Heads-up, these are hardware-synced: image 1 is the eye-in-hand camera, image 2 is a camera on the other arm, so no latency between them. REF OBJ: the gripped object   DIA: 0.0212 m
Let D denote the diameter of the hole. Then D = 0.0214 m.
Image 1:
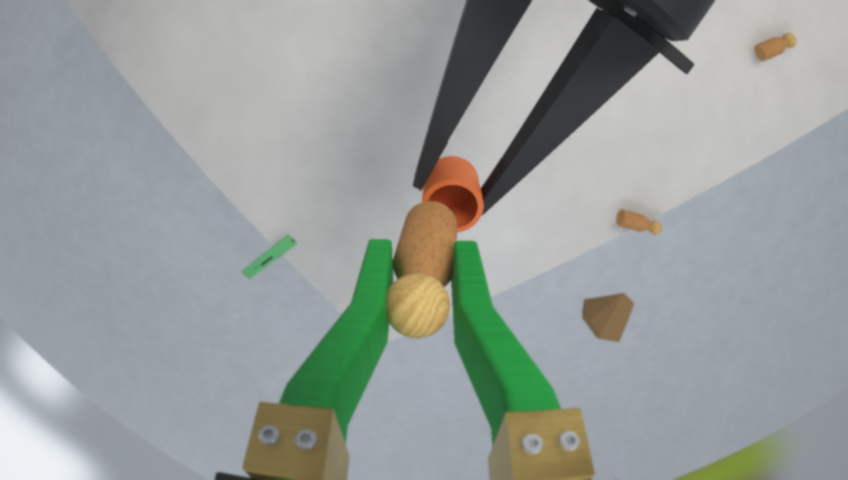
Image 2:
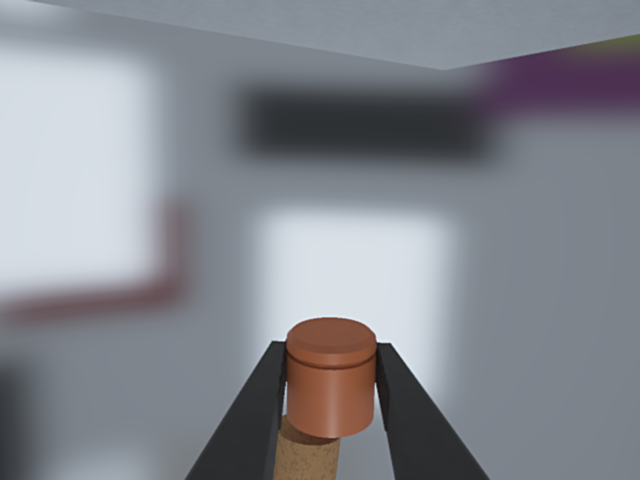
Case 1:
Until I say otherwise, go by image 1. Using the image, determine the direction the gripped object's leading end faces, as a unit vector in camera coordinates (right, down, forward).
[0.09, -0.48, 0.87]

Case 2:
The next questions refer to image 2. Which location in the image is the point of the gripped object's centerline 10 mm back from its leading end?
(304, 456)

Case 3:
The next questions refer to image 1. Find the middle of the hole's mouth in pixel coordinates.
(452, 207)

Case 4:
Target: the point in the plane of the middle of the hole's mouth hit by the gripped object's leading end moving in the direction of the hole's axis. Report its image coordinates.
(431, 213)

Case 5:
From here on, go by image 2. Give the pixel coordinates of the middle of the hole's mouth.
(330, 412)

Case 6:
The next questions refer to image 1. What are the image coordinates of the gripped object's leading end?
(430, 225)

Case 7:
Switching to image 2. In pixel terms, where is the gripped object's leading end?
(308, 426)

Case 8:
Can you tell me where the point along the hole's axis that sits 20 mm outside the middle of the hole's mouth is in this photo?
(329, 471)

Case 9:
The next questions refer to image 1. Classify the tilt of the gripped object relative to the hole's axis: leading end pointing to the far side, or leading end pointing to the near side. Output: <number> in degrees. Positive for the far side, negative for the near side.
+8

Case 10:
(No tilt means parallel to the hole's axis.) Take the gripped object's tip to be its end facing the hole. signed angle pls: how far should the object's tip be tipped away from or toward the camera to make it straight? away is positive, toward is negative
-8°

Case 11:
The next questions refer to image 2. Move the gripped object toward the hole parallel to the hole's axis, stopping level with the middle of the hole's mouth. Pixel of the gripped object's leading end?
(308, 400)

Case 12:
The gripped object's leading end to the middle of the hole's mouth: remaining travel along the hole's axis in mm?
8.9 mm

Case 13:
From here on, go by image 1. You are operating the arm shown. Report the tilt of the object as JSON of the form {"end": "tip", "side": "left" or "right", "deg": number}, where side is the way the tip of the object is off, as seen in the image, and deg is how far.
{"end": "tip", "side": "right", "deg": 3}

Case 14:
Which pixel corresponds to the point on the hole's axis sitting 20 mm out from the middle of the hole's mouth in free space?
(453, 234)

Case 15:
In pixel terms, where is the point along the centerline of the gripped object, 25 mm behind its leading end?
(425, 255)

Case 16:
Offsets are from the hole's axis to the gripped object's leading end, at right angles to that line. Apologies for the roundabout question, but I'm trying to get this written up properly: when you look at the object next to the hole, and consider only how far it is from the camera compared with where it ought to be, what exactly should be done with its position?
Move it closer to the camera

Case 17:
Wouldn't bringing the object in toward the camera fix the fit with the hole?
Yes

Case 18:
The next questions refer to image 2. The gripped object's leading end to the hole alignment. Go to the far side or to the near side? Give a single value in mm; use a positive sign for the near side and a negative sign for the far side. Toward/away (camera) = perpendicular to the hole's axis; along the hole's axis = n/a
+6.6

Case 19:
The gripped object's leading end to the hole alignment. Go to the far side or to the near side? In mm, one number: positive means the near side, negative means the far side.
+6.6

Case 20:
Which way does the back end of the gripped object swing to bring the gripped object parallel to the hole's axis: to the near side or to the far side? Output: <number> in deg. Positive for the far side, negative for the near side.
+6

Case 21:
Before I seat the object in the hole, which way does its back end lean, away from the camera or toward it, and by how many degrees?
Toward the camera, by 6 degrees.
